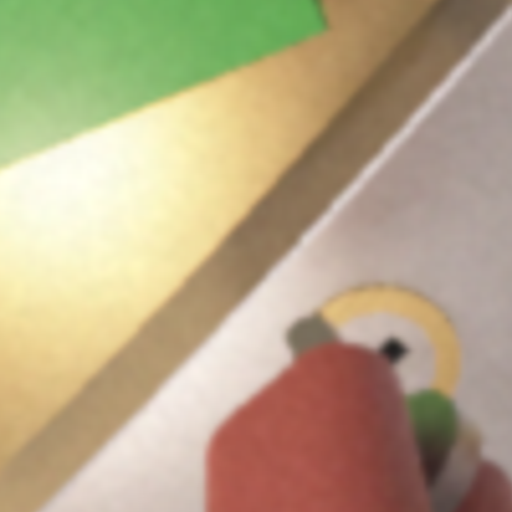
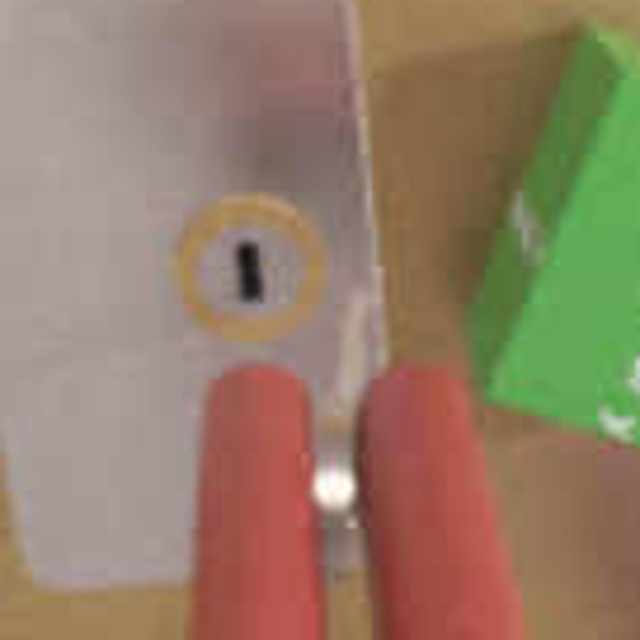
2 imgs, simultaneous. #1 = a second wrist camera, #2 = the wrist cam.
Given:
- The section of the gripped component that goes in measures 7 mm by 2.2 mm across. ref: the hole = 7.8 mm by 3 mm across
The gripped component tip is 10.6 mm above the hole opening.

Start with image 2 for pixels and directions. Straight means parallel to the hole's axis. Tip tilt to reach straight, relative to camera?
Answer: 7.2° away from the camera.
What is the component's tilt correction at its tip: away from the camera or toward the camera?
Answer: The tip needs 7.2° away from the camera.
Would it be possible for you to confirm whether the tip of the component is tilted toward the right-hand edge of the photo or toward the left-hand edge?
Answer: It is tilted toward the right-hand edge.
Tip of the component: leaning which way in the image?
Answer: Right
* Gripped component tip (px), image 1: (297,331)
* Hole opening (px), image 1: (377,366)
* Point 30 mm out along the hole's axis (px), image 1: (401,485)
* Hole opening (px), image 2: (249,272)
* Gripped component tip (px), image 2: (359,299)
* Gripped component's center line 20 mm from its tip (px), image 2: (348,393)
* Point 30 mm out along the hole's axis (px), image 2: (248,377)
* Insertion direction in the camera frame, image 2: [0.00, -0.36, 0.93]
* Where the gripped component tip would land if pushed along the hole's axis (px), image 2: (354,266)
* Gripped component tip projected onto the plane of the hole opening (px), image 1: (294,295)
